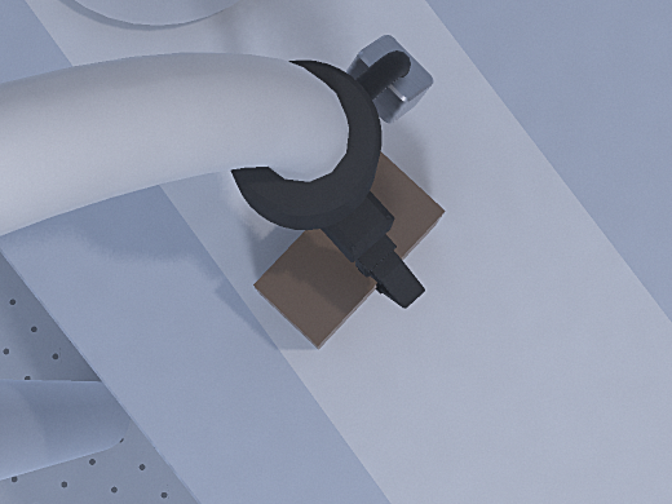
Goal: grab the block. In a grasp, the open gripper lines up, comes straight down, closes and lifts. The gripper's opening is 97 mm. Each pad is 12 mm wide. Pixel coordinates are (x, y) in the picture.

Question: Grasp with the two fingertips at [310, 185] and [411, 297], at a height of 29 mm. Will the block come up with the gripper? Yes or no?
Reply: Yes
